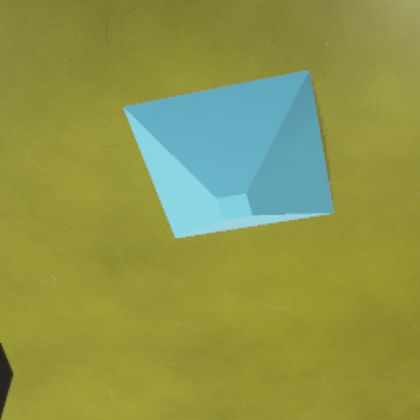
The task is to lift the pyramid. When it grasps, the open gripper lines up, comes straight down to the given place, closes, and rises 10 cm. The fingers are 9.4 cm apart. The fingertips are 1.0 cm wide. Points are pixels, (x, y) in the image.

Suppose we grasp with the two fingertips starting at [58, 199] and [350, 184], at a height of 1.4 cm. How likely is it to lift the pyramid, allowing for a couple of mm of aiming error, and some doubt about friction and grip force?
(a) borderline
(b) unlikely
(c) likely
b
